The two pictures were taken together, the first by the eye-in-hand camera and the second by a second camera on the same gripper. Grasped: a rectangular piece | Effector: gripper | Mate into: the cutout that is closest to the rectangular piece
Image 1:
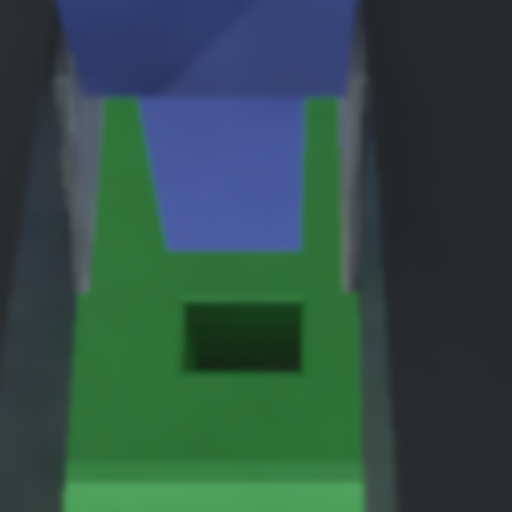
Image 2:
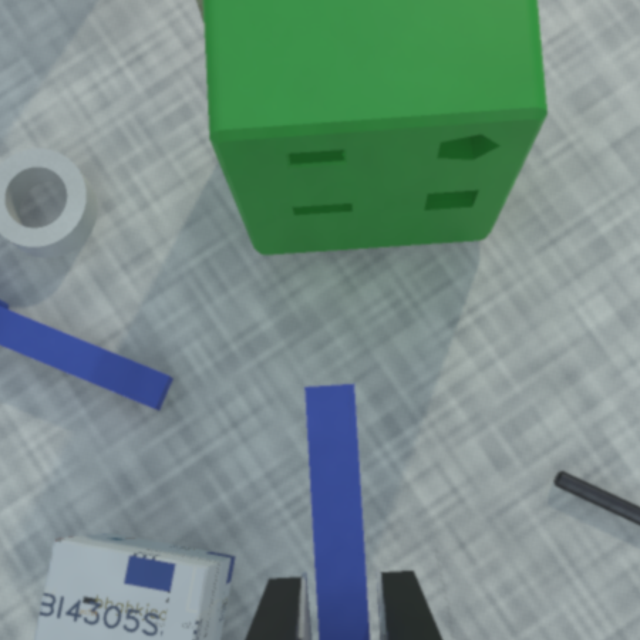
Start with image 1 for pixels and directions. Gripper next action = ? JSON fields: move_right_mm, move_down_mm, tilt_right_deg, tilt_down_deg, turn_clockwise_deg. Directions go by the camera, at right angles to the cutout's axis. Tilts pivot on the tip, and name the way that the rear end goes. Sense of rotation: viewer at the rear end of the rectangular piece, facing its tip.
{"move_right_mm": 0.0, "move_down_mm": -0.2, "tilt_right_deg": 0, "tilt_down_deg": 0, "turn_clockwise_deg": 0}
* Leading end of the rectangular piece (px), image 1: [233, 216]
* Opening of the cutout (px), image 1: [242, 335]
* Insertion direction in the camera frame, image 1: [0.00, 0.34, 0.94]
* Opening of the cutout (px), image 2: [316, 158]
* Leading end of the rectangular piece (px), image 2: [329, 386]
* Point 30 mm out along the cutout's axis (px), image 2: [326, 326]
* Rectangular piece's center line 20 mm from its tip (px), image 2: [336, 504]
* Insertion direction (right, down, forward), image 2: [-0.06, -0.99, 0.11]
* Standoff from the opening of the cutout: 41 mm
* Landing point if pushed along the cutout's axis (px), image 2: [316, 158]
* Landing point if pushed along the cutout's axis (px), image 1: [243, 338]
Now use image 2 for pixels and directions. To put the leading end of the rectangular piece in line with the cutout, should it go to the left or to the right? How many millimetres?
0 mm
